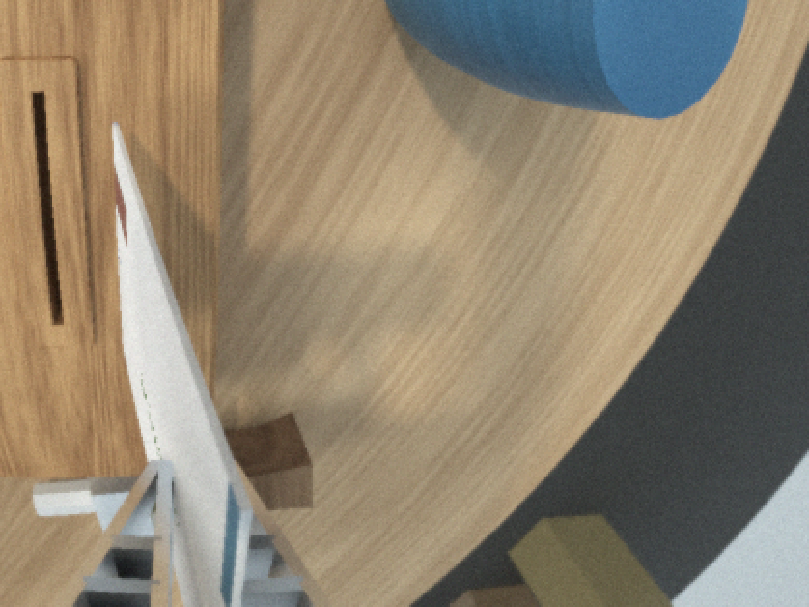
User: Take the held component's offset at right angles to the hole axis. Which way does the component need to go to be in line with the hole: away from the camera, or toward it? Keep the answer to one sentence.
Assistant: It needs to go toward the camera.
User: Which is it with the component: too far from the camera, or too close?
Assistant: Too far from the camera, 1.7 mm.
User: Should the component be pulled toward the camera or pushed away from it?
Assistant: pulled
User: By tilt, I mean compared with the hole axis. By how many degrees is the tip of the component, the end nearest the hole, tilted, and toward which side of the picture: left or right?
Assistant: 5° to the left
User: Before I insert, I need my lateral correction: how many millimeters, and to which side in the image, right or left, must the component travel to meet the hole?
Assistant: 15.0 mm, left
